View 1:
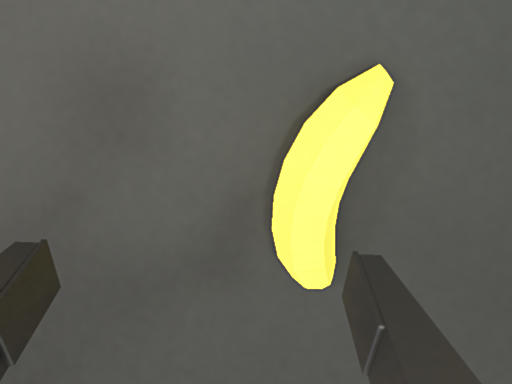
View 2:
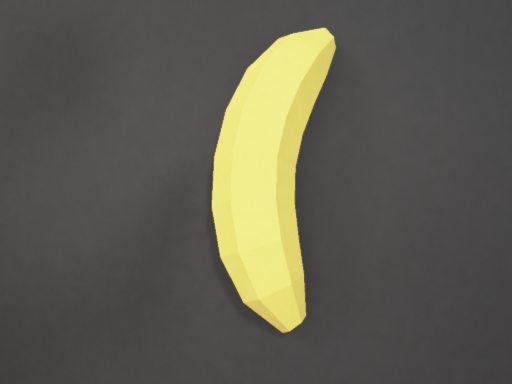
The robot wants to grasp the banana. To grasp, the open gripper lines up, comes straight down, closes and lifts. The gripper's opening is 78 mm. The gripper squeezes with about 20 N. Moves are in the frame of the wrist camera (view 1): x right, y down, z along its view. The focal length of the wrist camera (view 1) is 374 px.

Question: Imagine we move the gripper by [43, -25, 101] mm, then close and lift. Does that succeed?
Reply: Yes

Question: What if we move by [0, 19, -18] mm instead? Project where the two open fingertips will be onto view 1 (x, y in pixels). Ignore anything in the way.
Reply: [9, 368] and [366, 377]

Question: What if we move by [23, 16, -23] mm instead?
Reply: [105, 365] and [480, 375]

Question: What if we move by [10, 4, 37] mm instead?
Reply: [137, 255] and [349, 263]
